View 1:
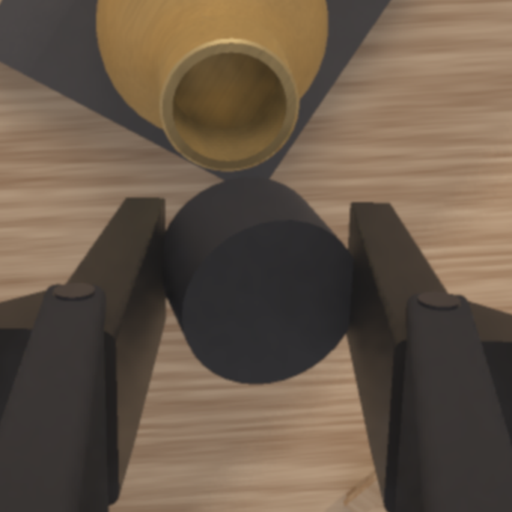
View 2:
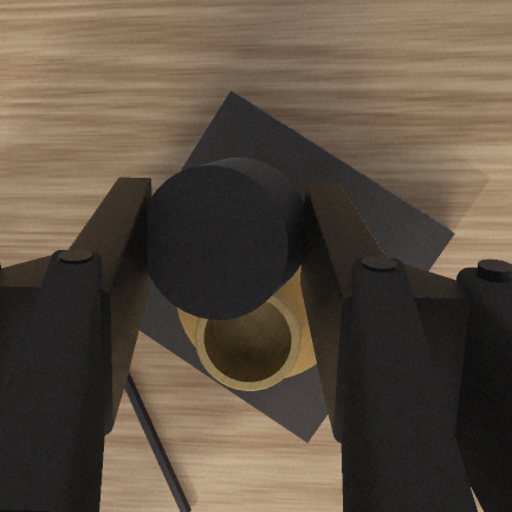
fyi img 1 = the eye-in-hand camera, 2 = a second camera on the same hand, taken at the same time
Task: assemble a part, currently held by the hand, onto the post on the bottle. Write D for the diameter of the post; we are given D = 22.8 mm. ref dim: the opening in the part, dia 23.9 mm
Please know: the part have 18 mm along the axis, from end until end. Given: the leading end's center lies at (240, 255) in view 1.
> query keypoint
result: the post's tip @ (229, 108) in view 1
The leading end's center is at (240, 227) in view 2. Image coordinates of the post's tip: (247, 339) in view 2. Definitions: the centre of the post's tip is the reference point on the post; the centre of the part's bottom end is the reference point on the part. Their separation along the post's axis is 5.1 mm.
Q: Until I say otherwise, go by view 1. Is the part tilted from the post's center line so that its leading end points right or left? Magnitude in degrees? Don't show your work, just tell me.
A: 12 degrees left
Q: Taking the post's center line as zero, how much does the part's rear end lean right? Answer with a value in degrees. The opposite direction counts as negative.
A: 12
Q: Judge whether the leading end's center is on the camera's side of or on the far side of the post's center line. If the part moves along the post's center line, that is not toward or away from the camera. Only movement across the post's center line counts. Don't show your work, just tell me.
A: Far side
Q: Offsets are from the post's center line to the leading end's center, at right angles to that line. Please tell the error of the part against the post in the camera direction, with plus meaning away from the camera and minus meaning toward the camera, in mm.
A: +24.4 mm
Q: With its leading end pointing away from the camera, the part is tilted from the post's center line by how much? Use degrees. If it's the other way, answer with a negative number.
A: 0
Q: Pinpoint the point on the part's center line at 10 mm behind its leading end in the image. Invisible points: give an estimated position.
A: (257, 282)
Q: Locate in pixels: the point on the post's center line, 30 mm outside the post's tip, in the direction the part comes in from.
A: (246, 185)
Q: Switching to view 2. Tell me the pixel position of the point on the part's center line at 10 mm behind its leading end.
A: (224, 236)
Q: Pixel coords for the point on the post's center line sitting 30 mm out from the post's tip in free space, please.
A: (232, 386)
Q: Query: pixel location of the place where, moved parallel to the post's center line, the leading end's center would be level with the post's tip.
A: (242, 224)
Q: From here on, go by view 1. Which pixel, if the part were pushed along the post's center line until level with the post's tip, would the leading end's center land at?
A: (237, 240)
